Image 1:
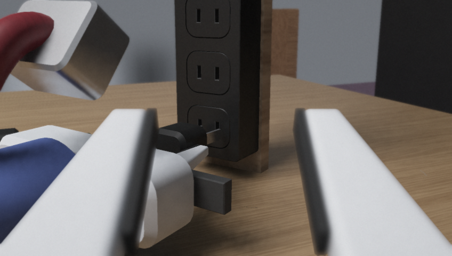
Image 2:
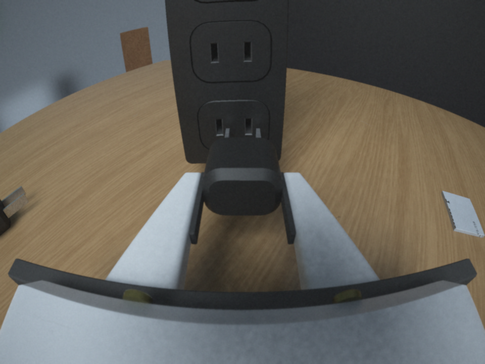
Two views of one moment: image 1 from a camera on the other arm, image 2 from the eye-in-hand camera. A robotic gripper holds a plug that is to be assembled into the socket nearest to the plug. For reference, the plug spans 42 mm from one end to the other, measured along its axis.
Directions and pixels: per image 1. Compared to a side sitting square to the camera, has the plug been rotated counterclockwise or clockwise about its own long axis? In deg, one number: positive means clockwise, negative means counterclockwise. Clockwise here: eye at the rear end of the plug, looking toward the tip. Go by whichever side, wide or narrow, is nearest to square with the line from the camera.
+24
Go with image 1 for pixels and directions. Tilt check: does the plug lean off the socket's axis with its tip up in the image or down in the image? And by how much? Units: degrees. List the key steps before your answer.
Tip at x=210, y=132
30 mm back along its center line: x=179, y=142
If it were straight, that would be at x=179, y=144
The difference has a component of 1.2 px up in the image
At about 1.84 px/mm, that's 1.2 / 1.84 = 0.7 mm
Its rear end leans asin(0.7 / 30) = 1° that way, so its tip points down in the image
Final answer: down, 1 degree
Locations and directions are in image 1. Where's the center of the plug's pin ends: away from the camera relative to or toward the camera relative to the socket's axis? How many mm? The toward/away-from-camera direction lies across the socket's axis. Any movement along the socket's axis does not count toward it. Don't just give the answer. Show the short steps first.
Image 1: tip at x=210, y=132, socket at x=208, y=126
Image 2: tip at x=242, y=134, socket at x=233, y=126
Let g be the gap along the axis, d the offset away from image 1's camera, and s the offset downward in image 1
s ≈ 3.8 mm
In image 1 it looks -0.4 mm out along the axis: 0.6 g + 0.8 d - 0.01 s = -0.4
In image 2 it looks 4.1 mm across the axis (right is positive): -0.87 d + 0.5 s = 4.1
Solving: g = 2.8 mm, d = -2.5 mm
Final answer: toward, 2.5 mm
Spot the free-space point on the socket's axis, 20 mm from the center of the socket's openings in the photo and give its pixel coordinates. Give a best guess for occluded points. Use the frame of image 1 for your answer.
x=188, y=133
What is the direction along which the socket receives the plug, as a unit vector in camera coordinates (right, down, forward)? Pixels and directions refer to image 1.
[0.54, -0.20, 0.82]
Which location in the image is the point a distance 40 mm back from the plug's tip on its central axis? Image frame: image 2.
x=242, y=195
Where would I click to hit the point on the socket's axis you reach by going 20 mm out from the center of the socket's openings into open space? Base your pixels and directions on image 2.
x=232, y=150
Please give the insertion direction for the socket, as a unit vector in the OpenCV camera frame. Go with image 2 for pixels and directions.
[0.00, -0.62, 0.78]
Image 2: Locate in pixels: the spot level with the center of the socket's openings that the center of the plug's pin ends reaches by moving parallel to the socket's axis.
x=242, y=131
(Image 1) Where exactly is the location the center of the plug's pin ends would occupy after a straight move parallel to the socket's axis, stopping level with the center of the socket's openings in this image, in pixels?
x=213, y=131
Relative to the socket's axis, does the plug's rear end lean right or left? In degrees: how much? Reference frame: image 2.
0 degrees
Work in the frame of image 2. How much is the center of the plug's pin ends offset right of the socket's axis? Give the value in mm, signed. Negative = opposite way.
+4.0
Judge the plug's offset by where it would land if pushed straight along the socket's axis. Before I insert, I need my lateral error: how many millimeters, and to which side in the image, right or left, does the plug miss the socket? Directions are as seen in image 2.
4.0 mm, right
